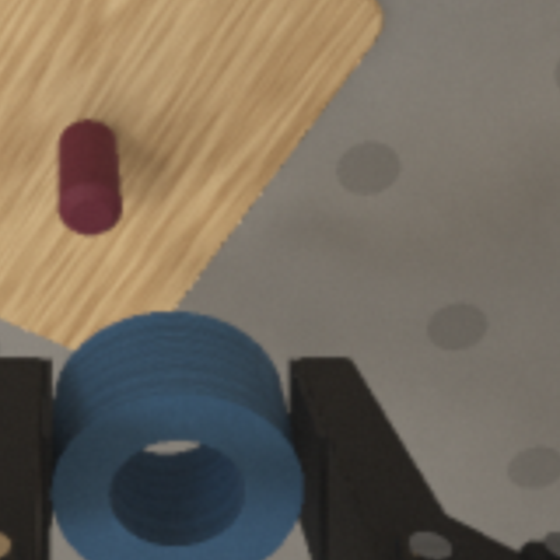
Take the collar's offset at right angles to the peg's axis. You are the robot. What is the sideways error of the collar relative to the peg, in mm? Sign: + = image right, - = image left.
+10 mm
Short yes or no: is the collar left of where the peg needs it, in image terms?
No
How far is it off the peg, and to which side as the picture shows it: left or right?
10 mm to the right
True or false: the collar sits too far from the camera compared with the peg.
True
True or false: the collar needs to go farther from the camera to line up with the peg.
False
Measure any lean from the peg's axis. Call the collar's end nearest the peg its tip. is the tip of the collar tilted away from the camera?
yes
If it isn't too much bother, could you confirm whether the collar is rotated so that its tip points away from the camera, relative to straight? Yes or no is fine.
Yes
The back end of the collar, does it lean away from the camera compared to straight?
No
